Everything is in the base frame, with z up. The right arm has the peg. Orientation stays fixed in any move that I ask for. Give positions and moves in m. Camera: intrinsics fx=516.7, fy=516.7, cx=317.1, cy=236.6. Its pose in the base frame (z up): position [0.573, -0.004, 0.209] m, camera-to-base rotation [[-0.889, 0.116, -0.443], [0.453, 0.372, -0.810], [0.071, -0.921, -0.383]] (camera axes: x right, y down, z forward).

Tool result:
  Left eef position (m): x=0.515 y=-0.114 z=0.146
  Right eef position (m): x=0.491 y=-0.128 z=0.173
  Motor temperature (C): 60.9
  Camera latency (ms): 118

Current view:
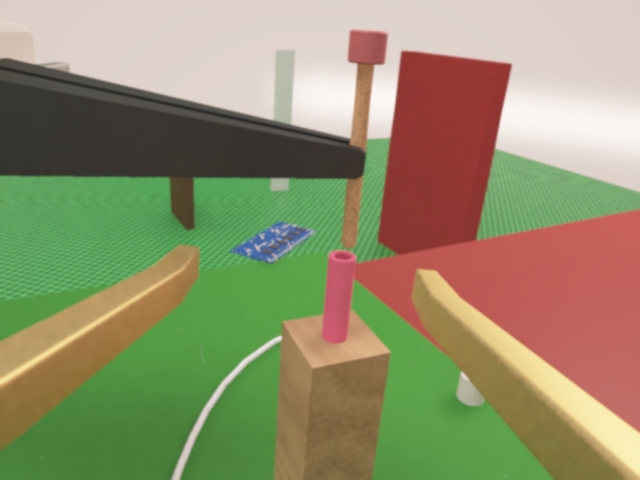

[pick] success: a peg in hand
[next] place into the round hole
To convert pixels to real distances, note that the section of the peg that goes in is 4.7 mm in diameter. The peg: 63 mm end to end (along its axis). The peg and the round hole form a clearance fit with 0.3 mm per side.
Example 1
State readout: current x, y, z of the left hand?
x=0.515 y=-0.114 z=0.146
